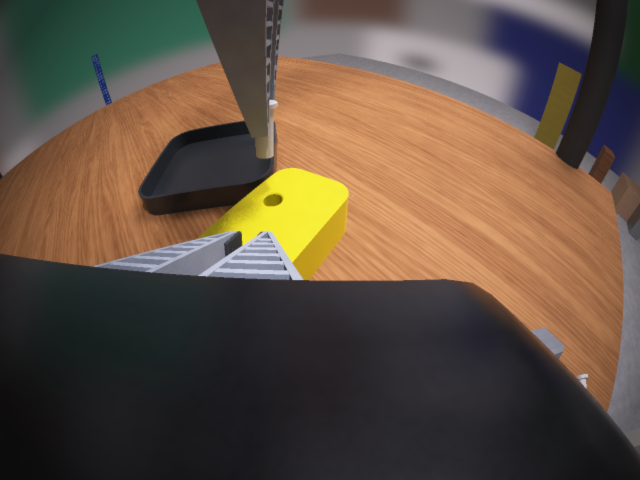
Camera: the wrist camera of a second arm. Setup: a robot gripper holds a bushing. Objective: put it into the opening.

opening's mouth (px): [272, 199]
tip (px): [264, 154]
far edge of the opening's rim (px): [271, 193]
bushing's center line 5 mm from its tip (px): [264, 145]
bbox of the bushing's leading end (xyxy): [256, 151, 273, 158]
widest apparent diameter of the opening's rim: 20 px
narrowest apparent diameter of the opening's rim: 12 px
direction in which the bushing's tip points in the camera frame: [-0.08, 0.73, 0.68]
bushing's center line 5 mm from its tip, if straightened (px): [263, 145]
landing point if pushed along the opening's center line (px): [271, 195]

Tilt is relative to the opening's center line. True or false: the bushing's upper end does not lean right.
false
